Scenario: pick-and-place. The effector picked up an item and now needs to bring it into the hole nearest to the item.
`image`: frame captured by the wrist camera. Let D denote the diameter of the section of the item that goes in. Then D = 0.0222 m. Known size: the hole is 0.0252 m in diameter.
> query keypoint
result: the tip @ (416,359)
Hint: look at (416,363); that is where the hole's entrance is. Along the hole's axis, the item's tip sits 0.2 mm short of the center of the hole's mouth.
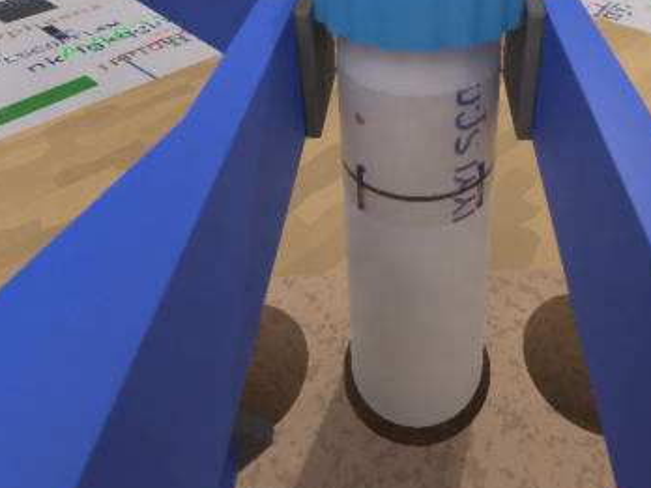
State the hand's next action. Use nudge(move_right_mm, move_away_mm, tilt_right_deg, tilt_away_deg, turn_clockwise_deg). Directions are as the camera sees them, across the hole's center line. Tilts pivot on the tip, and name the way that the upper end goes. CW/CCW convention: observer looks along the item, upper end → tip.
nudge(0.0, -0.5, 0, 0, 0)
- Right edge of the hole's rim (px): (490,364)
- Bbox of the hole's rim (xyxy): [342, 298, 490, 446]
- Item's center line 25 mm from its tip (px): (417,247)
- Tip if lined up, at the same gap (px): (416,362)
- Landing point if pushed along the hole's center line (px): (416,360)
